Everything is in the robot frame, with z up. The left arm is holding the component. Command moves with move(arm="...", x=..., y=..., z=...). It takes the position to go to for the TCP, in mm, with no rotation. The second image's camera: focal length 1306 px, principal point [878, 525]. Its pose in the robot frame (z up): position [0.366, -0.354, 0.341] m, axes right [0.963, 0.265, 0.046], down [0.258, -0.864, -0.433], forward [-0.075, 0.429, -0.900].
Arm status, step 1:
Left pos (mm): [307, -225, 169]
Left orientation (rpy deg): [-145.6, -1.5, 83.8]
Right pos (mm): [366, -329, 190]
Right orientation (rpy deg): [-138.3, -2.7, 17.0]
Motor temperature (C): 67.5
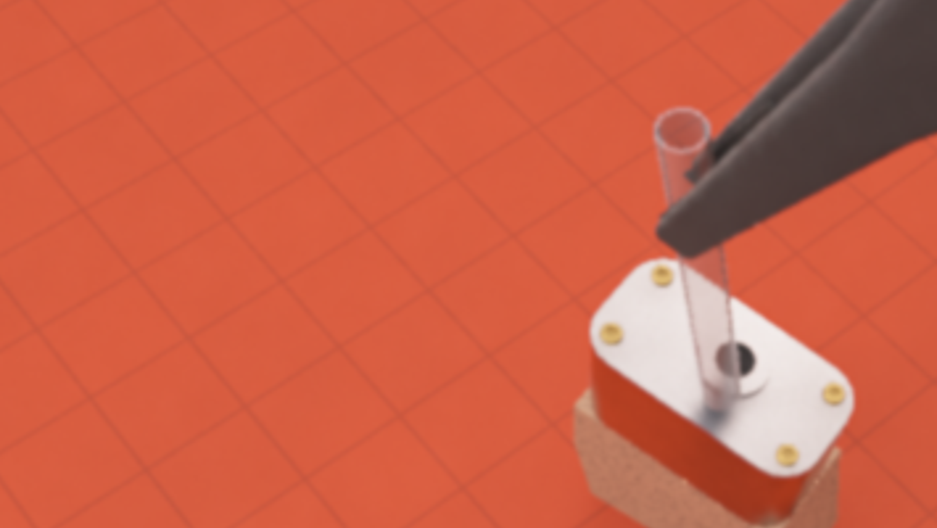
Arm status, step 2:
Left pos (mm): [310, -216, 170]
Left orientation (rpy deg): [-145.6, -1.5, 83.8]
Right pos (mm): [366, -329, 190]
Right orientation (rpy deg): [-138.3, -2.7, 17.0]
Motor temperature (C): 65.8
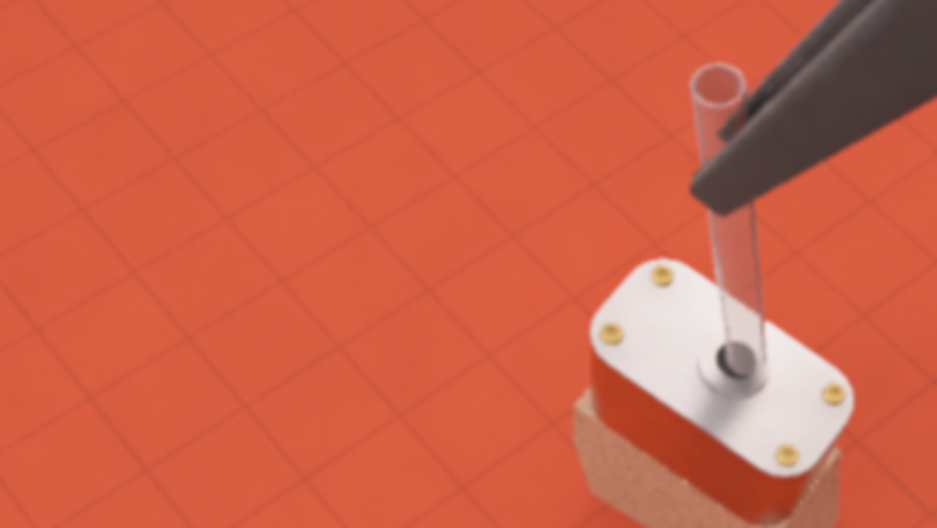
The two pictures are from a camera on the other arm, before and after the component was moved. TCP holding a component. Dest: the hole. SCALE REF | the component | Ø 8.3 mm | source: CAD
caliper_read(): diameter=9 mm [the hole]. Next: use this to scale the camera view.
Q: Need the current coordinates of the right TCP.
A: [366, -329, 190]

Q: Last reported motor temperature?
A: 65.8 C

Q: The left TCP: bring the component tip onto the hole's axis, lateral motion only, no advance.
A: move(arm="left", x=308, y=-216, z=170)
